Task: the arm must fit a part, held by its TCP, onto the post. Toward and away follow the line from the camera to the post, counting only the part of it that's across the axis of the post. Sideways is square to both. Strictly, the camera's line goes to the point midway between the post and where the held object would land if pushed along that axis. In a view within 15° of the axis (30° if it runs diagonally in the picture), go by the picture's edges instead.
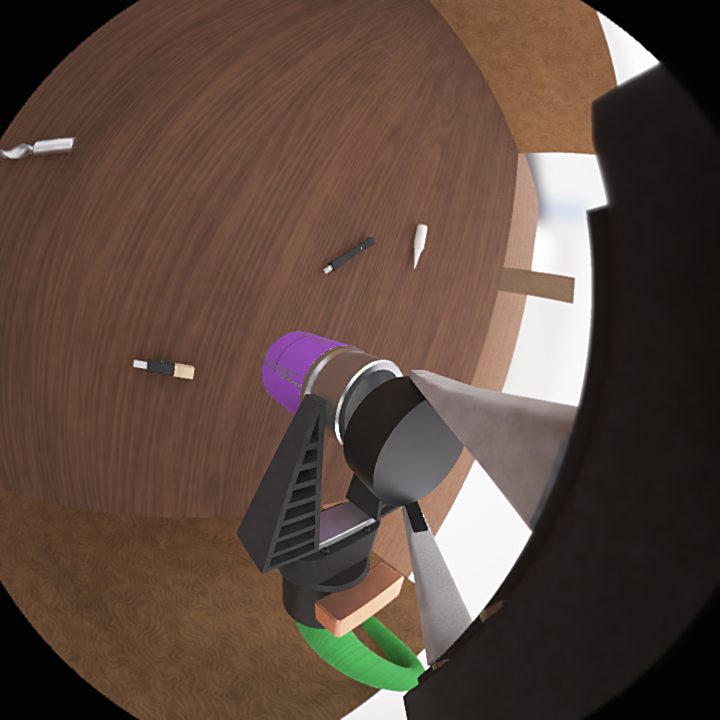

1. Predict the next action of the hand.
Swing the part's tail end 6 degrees up in the image and 11 degrees away from the camera, pivoting on its leading end. Shift the part 5.3 mm up in the image and 4.9 mm towards the camera. Then slide it straight on.
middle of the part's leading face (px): (393, 430)
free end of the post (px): (375, 408)
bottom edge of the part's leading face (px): (364, 477)
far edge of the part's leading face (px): (422, 445)
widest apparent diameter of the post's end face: 94 px
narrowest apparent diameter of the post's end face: 57 px
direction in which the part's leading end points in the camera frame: [-0.52, -0.24, 0.82]
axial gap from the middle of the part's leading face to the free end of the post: 11.6 mm
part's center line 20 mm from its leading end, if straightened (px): (430, 448)
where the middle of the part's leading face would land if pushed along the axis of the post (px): (375, 421)
